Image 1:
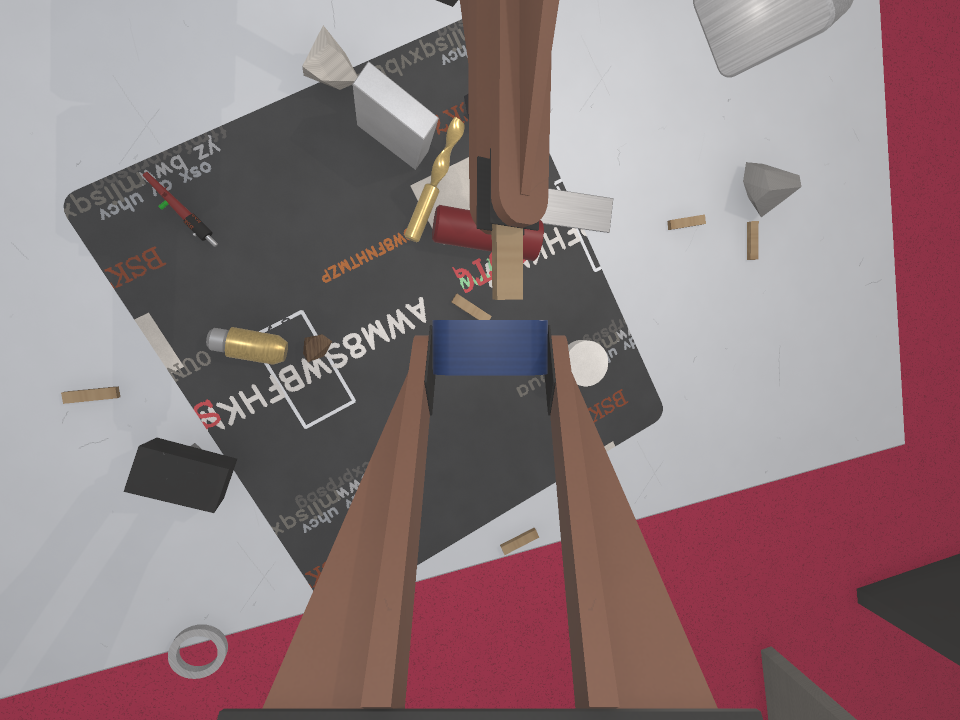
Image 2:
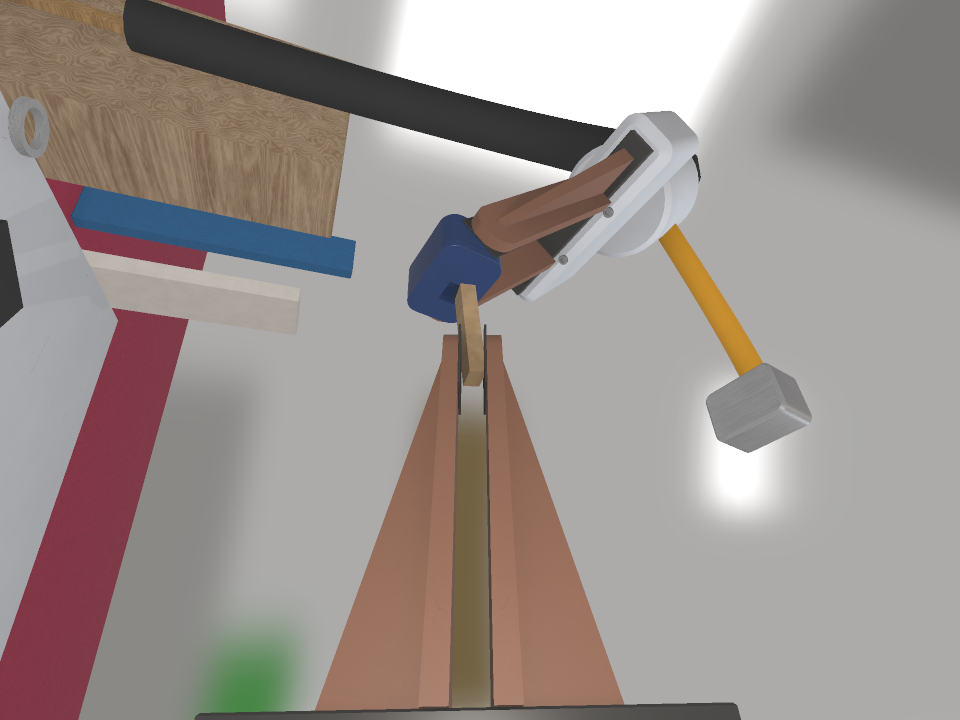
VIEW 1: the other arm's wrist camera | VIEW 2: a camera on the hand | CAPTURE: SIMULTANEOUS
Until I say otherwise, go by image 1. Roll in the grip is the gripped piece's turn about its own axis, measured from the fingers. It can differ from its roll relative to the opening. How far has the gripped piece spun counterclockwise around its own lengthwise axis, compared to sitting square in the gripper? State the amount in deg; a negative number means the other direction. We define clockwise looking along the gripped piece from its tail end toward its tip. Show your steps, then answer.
Across its tip, its midline runs from (494,299) to (520,299)
Square in the fingers, that would run from (496,299) to (518,299)
So it's rolled about 14° clockwise
Answer: -14

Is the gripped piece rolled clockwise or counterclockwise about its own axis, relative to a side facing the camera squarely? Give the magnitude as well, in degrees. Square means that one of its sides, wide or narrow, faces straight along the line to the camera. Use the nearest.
Counterclockwise, 18°

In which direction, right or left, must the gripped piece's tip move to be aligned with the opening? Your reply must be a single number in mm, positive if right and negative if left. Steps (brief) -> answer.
Tip at (507,299), opening at (481,320)
Gap along the axis ≈ 6.3 mm
Pushed straight in, it lands at (507,320)
Its miss has a component of 25.8 px right
Scale that way ≈ 3.26 px/mm
Offset = 25.8 / 3.26 = 7.9 mm
Answer: -7.9

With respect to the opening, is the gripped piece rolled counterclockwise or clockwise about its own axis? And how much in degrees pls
Counterclockwise, 17°

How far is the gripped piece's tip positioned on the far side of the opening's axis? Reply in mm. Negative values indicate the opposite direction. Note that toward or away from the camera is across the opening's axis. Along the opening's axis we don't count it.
-0.4

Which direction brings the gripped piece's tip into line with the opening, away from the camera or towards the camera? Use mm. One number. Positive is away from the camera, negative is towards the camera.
+0.4
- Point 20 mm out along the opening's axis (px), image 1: (481,254)
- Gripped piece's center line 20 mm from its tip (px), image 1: (507,232)
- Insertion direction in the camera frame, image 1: [0.00, 1.00, 0.07]
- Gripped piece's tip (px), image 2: (464,292)
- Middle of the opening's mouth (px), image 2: (451,293)
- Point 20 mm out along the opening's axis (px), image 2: (452,337)
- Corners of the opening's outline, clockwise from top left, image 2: (450,281), (466,288), (453,304), (437,298)
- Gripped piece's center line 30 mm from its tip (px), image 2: (473,367)
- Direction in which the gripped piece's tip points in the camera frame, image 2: [-0.11, -0.83, 0.55]
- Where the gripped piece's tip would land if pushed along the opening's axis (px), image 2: (464,279)

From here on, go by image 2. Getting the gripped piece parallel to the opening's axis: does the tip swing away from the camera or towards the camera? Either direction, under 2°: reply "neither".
Away
